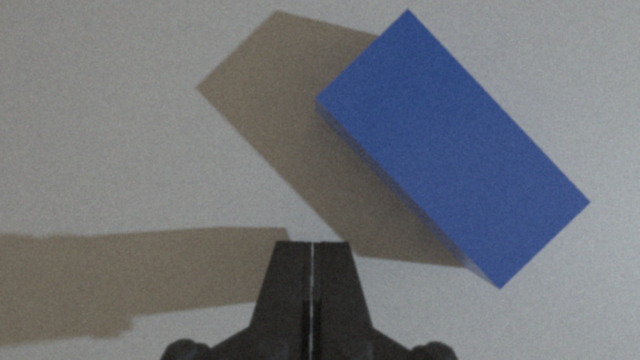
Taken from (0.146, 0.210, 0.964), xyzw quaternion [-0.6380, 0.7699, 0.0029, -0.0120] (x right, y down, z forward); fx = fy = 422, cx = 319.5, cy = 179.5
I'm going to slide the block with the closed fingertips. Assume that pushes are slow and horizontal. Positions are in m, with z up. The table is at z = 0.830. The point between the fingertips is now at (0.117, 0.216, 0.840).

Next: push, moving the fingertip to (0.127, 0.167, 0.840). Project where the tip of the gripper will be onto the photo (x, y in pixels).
(470, 206)

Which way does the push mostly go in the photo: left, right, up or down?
right

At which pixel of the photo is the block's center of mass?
(440, 152)

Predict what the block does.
It slides, and turns counterclockwise by about 35° (seen from above).

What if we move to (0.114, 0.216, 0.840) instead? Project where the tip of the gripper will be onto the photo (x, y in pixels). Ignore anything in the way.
(313, 283)

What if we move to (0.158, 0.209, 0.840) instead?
(309, 131)

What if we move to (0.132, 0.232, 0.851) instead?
(242, 238)

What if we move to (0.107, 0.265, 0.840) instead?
(155, 335)
